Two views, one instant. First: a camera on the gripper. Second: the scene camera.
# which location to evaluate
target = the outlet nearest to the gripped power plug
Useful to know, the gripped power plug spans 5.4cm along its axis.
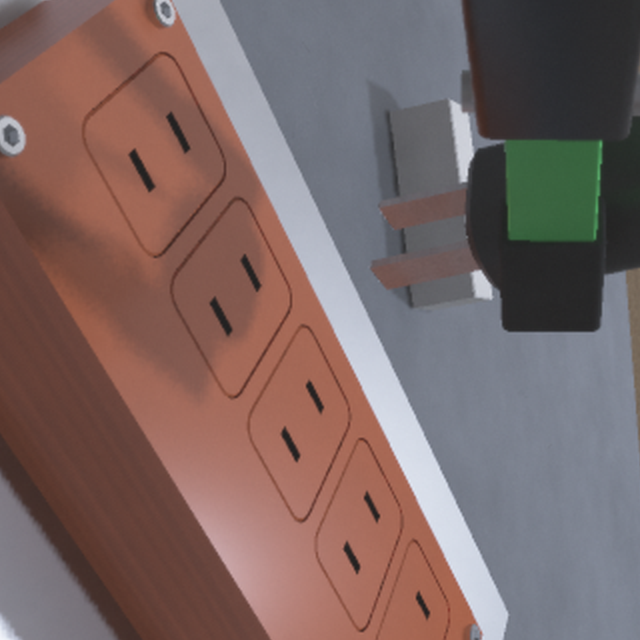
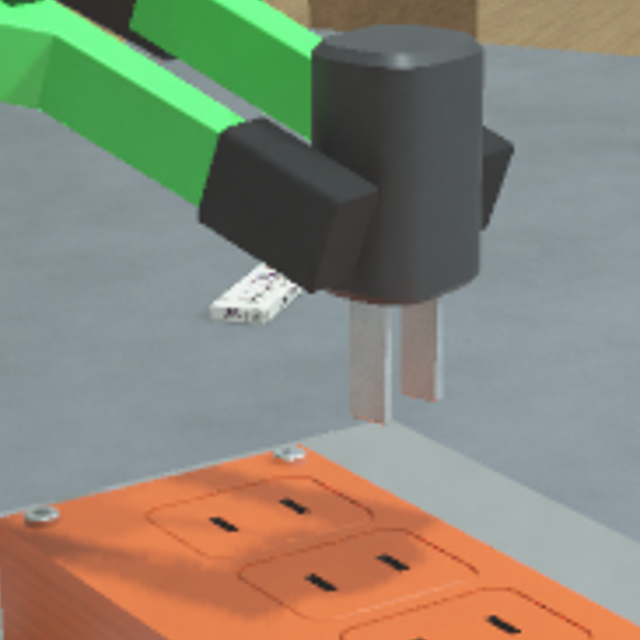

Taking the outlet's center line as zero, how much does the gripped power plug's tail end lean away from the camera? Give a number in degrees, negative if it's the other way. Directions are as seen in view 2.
1

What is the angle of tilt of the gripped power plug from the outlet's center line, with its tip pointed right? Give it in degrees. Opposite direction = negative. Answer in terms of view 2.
-1

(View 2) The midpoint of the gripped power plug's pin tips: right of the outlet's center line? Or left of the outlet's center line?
right

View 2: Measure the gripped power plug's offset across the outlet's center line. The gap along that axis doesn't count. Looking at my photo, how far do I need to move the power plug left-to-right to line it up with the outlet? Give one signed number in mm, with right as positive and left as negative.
-6.2 mm

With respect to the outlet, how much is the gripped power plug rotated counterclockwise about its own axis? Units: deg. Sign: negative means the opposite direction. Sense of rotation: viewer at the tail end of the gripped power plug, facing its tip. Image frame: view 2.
21

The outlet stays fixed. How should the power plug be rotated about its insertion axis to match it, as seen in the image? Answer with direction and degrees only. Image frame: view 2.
clockwise 21 degrees

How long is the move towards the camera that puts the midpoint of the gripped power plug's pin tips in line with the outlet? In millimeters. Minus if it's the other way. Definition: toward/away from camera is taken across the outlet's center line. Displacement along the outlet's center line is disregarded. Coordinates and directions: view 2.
3.8

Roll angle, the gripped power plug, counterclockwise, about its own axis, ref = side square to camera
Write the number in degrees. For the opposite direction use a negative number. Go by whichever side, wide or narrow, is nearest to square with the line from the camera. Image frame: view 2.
-35
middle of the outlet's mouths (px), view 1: (236, 294)
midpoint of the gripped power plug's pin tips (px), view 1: (381, 245)
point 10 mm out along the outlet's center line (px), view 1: (289, 283)
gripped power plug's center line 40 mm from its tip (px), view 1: (608, 195)
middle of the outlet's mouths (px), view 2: (357, 572)
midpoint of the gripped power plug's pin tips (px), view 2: (396, 408)
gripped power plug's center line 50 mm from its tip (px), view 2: (398, 67)
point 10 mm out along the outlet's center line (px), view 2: (355, 510)
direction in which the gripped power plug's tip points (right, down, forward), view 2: [-0.04, 0.93, 0.37]
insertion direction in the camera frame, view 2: [-0.01, 0.92, 0.39]
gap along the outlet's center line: 24.3 mm
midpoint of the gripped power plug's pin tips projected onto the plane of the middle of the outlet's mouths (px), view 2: (399, 561)
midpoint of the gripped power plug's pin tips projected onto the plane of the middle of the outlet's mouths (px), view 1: (253, 271)

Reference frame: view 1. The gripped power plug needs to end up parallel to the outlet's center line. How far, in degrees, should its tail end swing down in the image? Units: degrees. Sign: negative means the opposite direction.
1

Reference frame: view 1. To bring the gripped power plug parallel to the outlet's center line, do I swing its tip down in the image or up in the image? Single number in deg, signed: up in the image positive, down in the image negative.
1
